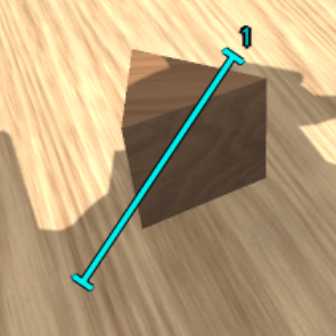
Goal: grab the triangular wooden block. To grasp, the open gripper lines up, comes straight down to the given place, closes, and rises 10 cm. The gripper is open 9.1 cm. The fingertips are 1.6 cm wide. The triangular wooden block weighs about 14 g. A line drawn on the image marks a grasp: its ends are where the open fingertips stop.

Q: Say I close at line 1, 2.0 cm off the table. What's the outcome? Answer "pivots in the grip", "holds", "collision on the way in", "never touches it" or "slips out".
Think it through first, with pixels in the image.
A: Open fingertips: [82, 282] and [233, 56]
Way in: clear.
The fingers overlap it by 1.8 cm from their tips.
Width at the pads: 2.9 cm
Once gripped, the pads press on it head-on.
Weight: about 14 g
Center of mass: [180, 136], 0.4 cm horizontally from the middle of where it's gripped
The pads can hold that.
Answer: holds
